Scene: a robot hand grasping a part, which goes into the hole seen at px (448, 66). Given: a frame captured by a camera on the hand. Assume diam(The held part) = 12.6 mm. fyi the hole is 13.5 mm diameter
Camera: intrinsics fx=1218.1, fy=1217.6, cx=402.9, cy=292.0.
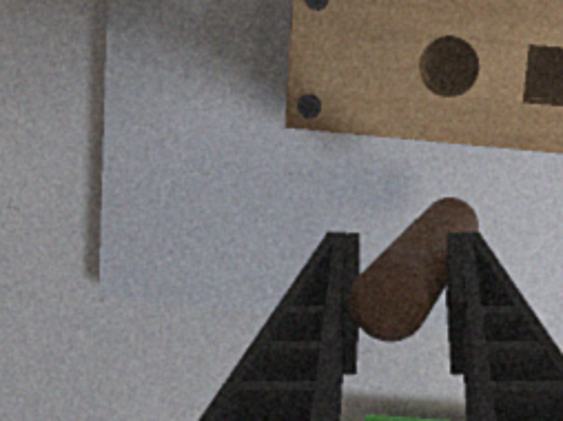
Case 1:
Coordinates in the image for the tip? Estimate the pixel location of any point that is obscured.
(451, 224)
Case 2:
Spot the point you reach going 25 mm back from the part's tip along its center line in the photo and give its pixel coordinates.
(436, 242)
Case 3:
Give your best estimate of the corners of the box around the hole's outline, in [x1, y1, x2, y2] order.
[418, 35, 479, 97]
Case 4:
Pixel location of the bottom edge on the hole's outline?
(448, 97)
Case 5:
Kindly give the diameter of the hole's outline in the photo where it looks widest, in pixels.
62
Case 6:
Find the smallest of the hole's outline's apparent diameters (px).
60
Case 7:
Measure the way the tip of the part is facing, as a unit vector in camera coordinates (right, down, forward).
[0.15, -0.20, 0.97]
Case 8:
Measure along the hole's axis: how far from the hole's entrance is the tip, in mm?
Unclear from nearly end-on: about 1 to 30 mm. A look from the side would settle it.
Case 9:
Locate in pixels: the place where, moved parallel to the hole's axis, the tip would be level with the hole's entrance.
(452, 218)
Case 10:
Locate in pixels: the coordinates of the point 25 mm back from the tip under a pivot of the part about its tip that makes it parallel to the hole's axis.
(446, 245)
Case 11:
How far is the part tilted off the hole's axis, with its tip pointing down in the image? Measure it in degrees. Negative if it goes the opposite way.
1
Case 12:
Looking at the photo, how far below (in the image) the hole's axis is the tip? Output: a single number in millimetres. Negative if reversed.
34
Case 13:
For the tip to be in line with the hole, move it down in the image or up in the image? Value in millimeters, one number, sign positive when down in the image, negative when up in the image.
-34
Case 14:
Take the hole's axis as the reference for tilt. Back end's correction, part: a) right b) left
a
